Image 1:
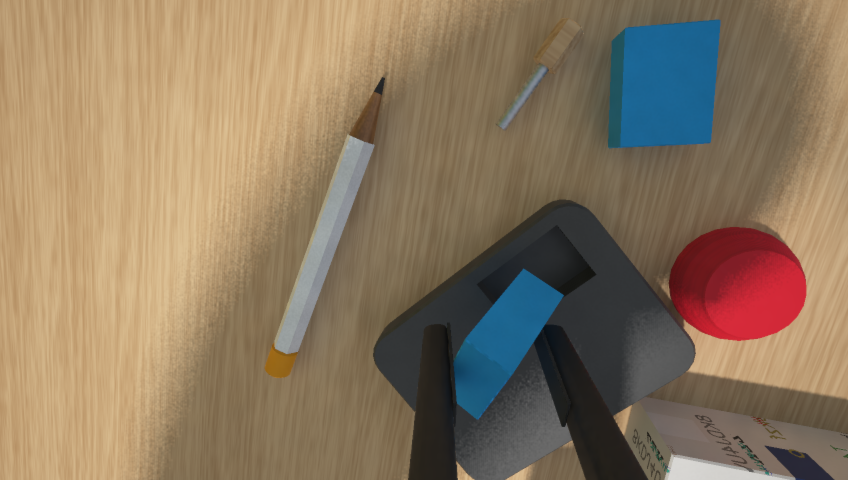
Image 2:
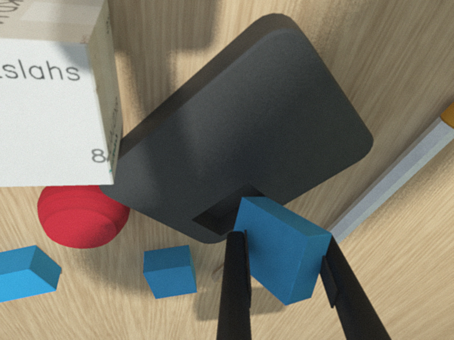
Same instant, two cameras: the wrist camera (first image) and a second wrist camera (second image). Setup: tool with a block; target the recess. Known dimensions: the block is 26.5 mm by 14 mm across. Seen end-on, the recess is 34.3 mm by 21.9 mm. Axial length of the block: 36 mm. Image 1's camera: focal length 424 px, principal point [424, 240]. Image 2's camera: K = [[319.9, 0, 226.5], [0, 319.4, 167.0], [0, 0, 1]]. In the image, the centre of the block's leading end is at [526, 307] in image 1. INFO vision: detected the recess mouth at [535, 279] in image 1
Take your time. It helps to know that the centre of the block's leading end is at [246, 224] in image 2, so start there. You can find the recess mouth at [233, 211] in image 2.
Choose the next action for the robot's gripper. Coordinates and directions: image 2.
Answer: Tilt the block's back end 31° to the left and 17° further from the camera, pivoting on its leading end. Turn it 25° clockwise, as seen from its back end. Move the block 4.5 mm to the left and 5.2 mm further from the camera. Then guide it straight in.
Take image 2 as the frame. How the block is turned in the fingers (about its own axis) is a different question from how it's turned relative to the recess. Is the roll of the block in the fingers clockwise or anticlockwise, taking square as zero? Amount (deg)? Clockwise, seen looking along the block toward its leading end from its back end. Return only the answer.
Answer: 16° clockwise
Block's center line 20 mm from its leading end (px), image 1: [498, 345]
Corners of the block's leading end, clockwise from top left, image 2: [241, 196], [265, 196], [250, 250], [226, 254]
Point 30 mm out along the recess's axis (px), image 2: [244, 270]
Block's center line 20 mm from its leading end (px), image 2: [278, 247]
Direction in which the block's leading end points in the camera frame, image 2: [-0.58, -0.30, 0.76]
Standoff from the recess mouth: 12.2 mm
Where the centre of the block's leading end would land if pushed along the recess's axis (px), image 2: [241, 203]
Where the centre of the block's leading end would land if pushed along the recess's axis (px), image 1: [523, 295]
